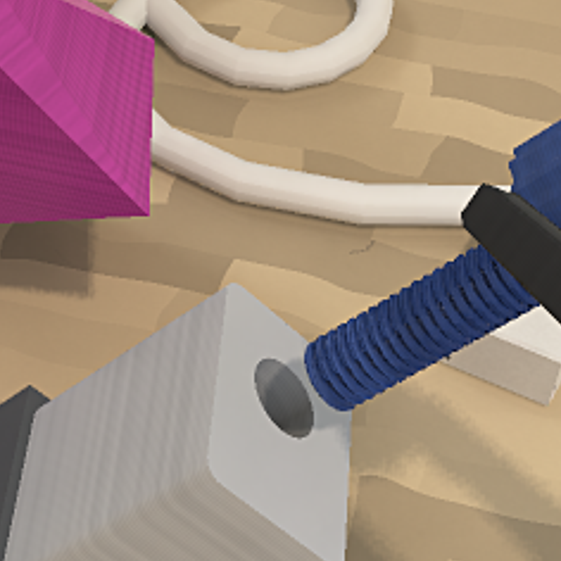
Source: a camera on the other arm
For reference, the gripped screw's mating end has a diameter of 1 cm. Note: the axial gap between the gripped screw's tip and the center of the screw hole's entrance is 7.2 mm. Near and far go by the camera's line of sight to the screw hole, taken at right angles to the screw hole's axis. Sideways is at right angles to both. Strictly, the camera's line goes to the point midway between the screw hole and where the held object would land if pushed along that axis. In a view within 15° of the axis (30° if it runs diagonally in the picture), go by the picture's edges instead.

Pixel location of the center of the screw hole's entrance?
(284, 397)
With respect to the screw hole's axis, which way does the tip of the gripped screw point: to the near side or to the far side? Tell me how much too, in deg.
near side, 1 deg
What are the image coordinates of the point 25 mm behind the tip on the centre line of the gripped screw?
(495, 282)
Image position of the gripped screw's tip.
(328, 377)
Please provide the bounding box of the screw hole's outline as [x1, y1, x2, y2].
[254, 358, 313, 438]
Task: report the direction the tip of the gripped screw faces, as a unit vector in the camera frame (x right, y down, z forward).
[-0.73, 0.39, 0.56]
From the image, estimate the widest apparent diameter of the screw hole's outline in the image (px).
88 px
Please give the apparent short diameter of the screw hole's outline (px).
46 px
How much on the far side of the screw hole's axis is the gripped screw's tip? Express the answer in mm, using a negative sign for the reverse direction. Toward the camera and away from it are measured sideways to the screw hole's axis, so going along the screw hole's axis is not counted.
-0.5
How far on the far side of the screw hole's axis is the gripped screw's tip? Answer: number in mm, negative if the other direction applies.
-0.5
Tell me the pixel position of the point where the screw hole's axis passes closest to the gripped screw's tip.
(327, 372)
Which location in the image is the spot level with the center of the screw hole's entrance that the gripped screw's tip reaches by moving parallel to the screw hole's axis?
(284, 402)
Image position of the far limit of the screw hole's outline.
(304, 386)
